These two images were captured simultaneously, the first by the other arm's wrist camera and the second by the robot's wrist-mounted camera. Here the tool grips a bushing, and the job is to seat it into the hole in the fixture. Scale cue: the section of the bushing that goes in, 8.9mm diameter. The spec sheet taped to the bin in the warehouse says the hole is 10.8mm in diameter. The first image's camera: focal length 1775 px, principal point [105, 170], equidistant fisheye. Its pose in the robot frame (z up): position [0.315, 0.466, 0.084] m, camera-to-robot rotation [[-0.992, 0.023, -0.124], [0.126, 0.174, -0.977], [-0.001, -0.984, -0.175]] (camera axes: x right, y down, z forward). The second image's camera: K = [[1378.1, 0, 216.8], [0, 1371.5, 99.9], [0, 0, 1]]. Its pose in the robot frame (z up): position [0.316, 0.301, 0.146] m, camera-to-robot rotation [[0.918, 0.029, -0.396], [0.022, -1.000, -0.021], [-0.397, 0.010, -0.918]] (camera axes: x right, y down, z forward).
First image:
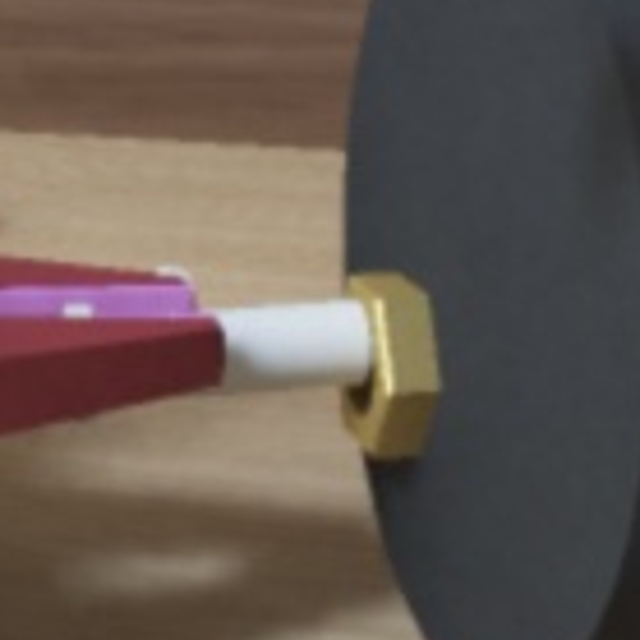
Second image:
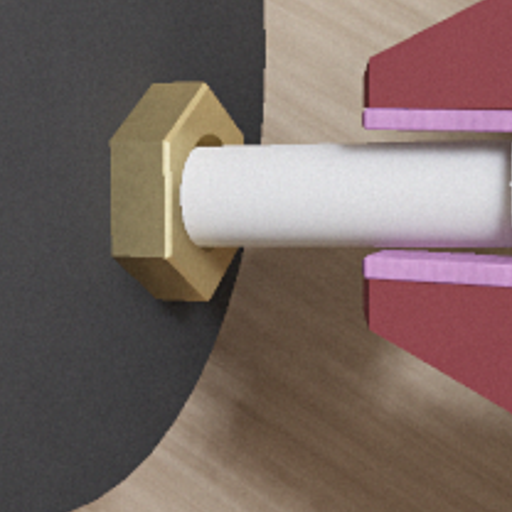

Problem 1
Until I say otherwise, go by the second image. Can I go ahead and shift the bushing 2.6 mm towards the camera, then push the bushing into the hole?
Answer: Not yet. That move goes the wrong way. Move the bushing 2.6 mm away from the camera. Then slide it straight in.
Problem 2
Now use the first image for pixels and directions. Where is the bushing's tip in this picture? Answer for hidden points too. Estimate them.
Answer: [356, 342]
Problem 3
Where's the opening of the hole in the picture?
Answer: [359, 366]
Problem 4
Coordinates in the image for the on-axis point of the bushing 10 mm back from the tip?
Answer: [266, 349]
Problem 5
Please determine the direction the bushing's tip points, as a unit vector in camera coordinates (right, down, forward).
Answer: [0.98, -0.05, 0.18]
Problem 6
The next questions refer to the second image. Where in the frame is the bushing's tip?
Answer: [201, 196]
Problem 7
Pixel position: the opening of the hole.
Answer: [209, 192]
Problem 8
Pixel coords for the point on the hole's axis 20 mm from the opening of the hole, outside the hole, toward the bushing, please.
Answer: [423, 195]
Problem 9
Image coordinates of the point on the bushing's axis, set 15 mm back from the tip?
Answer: [362, 194]
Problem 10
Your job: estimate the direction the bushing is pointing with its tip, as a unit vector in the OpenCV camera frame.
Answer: [-0.92, 0.04, 0.38]
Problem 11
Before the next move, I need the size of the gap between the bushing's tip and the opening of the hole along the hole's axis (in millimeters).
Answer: 0.3
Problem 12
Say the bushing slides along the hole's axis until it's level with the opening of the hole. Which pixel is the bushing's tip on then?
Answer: [198, 196]
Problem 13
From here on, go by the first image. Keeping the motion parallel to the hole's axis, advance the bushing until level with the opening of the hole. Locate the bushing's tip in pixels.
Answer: [359, 342]
